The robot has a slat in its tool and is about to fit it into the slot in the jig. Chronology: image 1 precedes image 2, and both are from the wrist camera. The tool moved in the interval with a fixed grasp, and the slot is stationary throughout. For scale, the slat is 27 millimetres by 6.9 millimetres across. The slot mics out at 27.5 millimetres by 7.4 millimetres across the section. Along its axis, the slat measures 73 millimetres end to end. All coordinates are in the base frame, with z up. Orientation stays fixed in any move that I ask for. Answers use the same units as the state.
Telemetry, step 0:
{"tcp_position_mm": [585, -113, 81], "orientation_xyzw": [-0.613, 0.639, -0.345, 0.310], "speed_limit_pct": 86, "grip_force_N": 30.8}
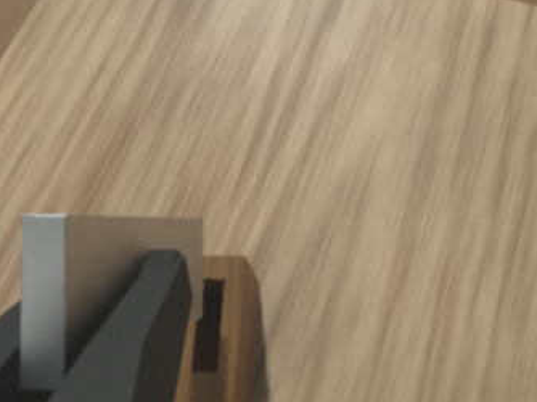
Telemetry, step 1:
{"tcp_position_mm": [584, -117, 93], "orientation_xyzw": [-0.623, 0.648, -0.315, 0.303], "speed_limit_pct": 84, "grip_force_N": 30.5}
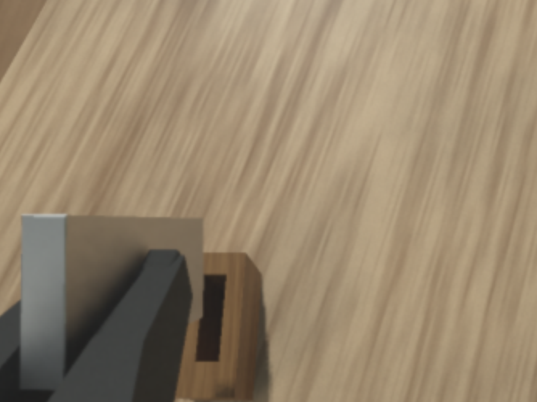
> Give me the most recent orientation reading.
[-0.623, 0.648, -0.315, 0.303]
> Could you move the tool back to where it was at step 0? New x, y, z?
[585, -113, 81]
